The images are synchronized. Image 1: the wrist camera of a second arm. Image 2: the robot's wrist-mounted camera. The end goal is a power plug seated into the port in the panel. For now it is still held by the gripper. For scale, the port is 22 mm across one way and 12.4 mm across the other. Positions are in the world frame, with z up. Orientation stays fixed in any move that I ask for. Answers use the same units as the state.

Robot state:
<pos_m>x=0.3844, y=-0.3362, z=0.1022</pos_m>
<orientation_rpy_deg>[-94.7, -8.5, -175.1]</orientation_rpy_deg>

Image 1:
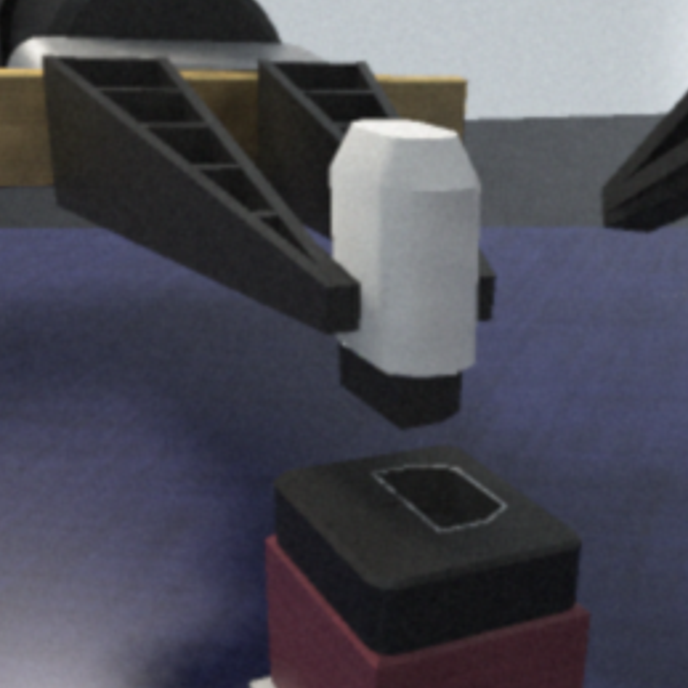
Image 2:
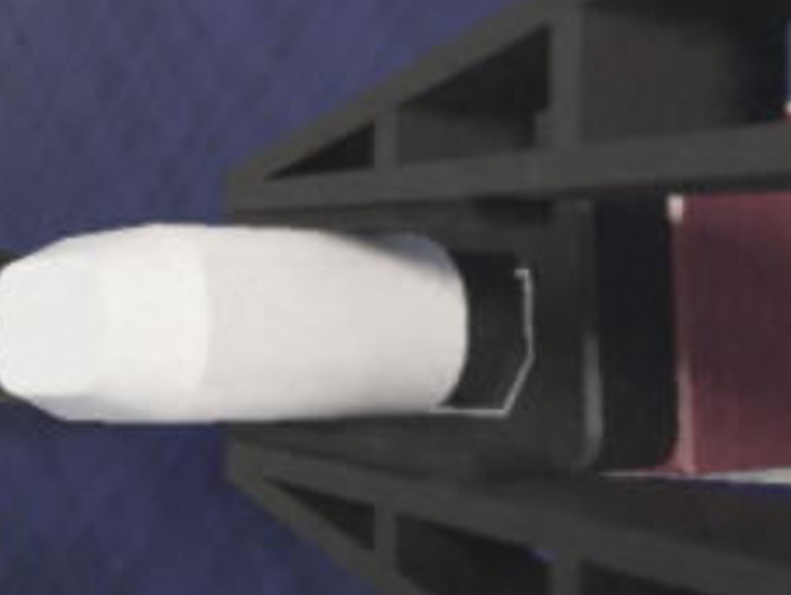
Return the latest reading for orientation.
[-94.7, -8.5, -175.1]
